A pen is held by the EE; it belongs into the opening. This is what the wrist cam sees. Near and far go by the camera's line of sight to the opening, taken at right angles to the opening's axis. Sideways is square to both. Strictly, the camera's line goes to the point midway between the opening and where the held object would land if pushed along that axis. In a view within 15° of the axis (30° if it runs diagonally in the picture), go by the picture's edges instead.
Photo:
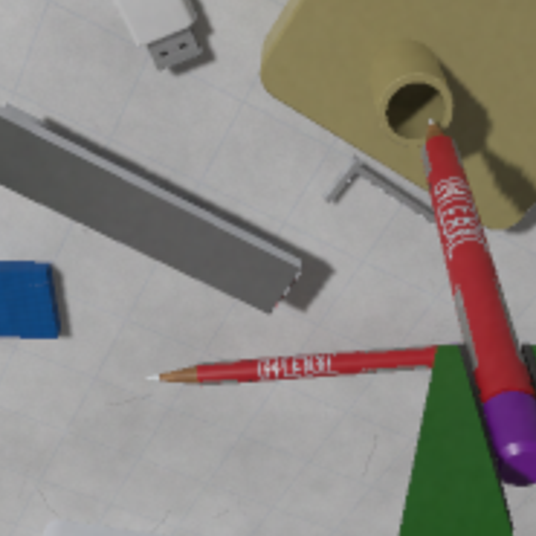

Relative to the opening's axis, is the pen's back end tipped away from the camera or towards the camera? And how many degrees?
towards, 1°
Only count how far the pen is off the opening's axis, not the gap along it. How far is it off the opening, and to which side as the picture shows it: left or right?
2.9 mm to the right
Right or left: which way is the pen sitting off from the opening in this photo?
right
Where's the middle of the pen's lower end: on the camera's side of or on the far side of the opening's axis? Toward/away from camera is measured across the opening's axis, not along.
far side
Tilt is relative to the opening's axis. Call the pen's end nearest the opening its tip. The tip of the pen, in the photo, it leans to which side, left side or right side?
right
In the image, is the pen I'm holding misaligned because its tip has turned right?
Yes
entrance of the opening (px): (415, 111)
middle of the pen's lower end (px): (430, 120)
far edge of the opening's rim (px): (424, 137)
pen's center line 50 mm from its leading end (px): (455, 211)
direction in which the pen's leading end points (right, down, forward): [0.02, -0.58, 0.81]
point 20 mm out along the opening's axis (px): (426, 143)
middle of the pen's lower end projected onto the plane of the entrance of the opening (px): (429, 117)
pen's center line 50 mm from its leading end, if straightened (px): (463, 213)
